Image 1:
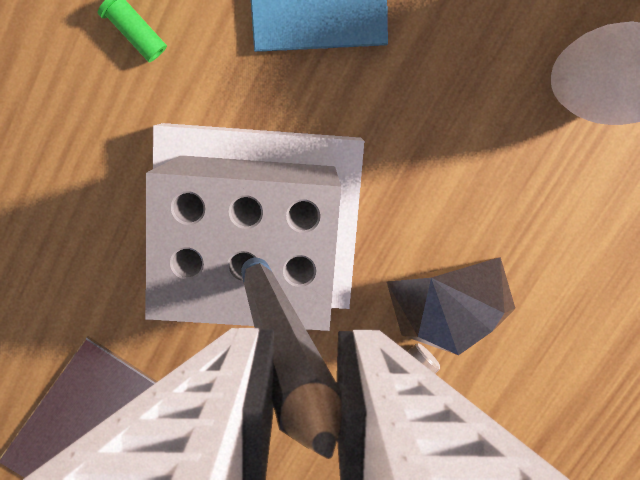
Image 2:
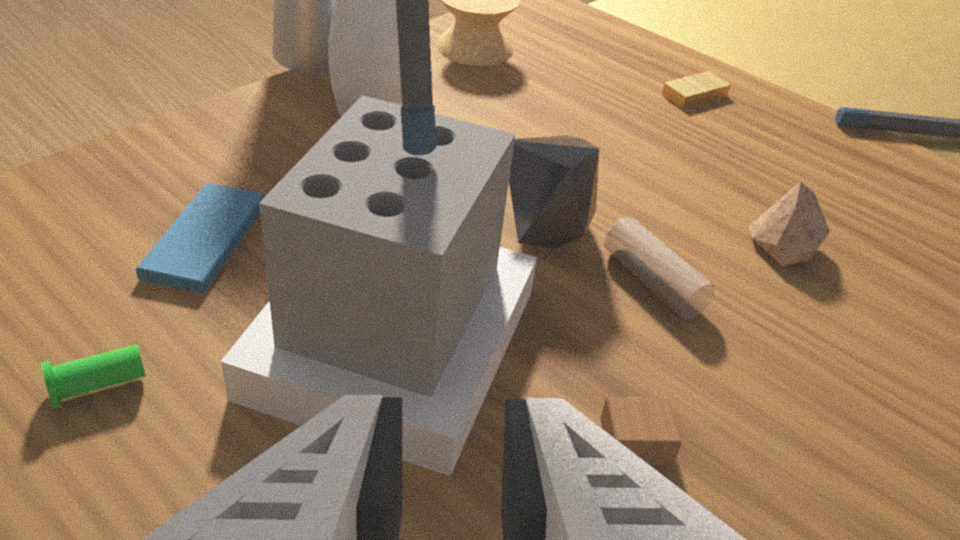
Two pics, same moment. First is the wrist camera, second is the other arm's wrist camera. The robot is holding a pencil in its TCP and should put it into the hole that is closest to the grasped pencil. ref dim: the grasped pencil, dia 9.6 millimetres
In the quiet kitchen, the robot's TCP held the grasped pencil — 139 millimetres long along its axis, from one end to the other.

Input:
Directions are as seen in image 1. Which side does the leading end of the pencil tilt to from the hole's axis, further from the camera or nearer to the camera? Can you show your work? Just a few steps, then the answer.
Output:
Leading end at [255, 271]
50 mm back along its center line: [267, 300]
If it were straight, that would be at [238, 328]
The difference has a component of 33.8 px nearer to the camera
At about 3.67 px/mm, that's 33.8 / 3.67 = 9.2 mm
Its rear end leans asin(9.2 / 50) = 11° that way, so its leading end points further from the camera
Answer: further
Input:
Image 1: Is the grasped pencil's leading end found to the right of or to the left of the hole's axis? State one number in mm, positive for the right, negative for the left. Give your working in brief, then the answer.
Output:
Leading end at [255, 271], hole at [243, 267]
Gap along the axis ≈ 3.3 mm
Pushed straight in, it lands at [256, 268]
Its miss has a component of 12.6 px to the right
Scale that way ≈ 2.94 px/mm
Offset = 12.6 / 2.94 = 4.3 mm
Answer: 4.3
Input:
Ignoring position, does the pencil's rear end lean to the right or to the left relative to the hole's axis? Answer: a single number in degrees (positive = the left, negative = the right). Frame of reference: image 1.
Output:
-5
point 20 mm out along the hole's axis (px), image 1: [236, 285]
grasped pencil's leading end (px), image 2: [419, 150]
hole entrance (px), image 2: [413, 167]
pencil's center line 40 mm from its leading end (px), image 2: [412, 7]
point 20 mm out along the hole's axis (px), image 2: [415, 105]
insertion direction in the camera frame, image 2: [-0.08, 0.75, 0.65]
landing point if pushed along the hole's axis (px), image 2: [419, 160]
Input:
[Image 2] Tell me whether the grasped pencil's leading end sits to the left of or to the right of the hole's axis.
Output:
right
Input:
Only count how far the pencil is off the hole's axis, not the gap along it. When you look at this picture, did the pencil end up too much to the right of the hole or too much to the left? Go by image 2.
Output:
right
